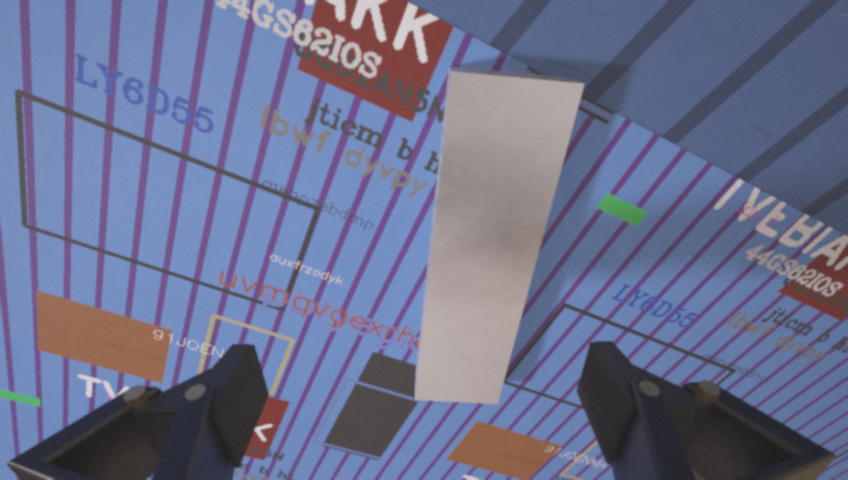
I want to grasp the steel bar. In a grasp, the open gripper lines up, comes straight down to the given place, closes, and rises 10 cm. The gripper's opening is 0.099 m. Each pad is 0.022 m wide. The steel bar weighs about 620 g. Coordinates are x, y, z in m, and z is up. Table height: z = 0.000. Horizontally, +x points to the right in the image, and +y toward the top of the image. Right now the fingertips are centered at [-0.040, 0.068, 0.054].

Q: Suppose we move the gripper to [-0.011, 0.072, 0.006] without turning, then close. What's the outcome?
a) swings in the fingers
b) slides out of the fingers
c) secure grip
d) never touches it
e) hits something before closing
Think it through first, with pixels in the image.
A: Open fingertips: [373, 271] and [613, 270]
Their height above the table: 0.006 m
Way in: clear.
The fingers overlap it by 0.008 m from their tips.
Width at the pads: 0.040 m
Once gripped, the pads press on it head-on.
Weight: about 620 g
Center of mass: [478, 268], 0.002 m horizontally from the middle of where it's gripped
The pads can hold that.
Answer: c

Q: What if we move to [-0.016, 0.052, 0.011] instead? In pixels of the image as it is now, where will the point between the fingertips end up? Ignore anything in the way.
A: [478, 317]
